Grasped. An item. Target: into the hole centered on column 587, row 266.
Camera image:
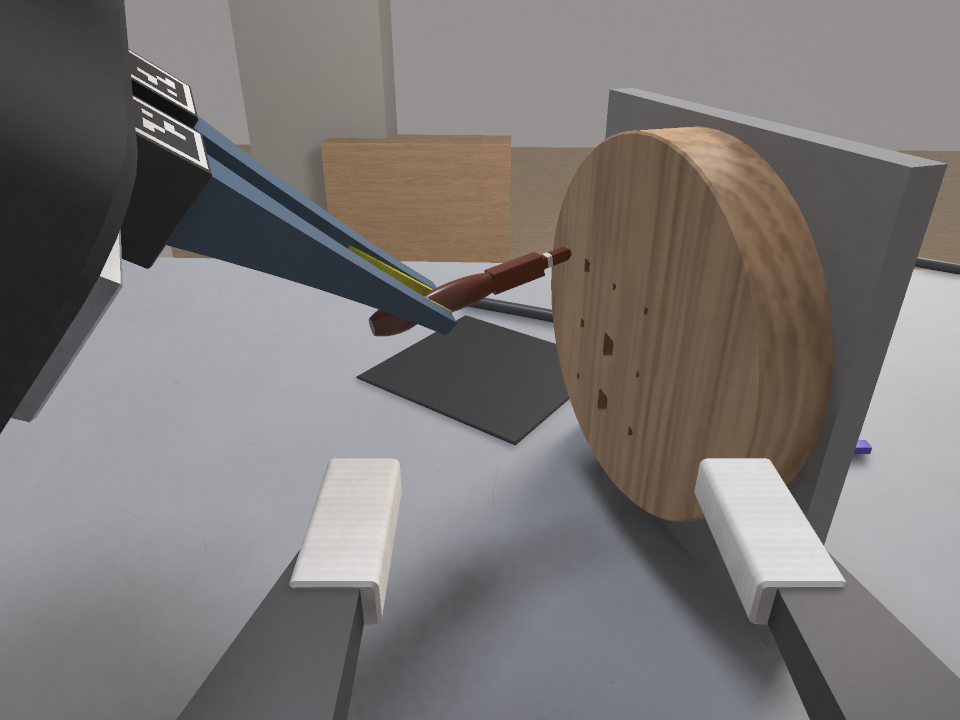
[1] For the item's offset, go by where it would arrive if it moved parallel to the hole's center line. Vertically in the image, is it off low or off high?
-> High
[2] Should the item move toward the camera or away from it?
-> away
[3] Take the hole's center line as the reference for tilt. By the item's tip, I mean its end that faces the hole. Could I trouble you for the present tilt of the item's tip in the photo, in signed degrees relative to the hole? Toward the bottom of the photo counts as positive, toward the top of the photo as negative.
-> -12°
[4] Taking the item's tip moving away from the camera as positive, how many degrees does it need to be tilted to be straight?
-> -8°
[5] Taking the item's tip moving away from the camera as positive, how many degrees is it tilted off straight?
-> 8°
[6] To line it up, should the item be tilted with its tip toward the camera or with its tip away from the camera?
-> Tilt it 8° with its tip toward the camera.
